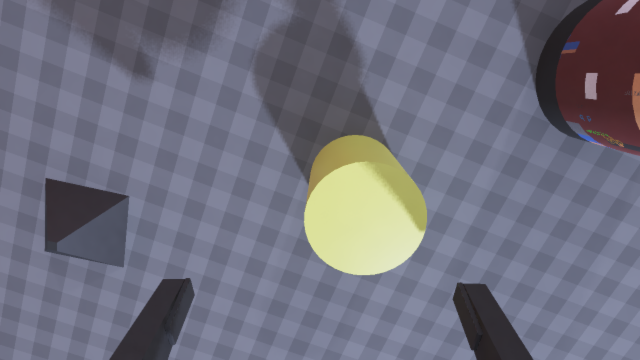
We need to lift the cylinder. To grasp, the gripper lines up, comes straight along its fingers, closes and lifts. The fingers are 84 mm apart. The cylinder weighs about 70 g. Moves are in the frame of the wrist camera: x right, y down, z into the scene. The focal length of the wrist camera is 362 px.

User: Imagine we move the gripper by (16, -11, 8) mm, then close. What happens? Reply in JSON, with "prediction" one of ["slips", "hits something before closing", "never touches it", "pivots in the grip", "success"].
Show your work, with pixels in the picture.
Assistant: Open fingertips: (248, 248) and (493, 252)
Their height above the table: 60 mm
Way in: clear.
Between the pads: nothing. They close 6 mm short of it.
Answer: {"prediction": "never touches it"}

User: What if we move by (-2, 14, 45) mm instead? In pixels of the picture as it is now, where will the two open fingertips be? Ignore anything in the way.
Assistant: (223, 287) and (411, 290)
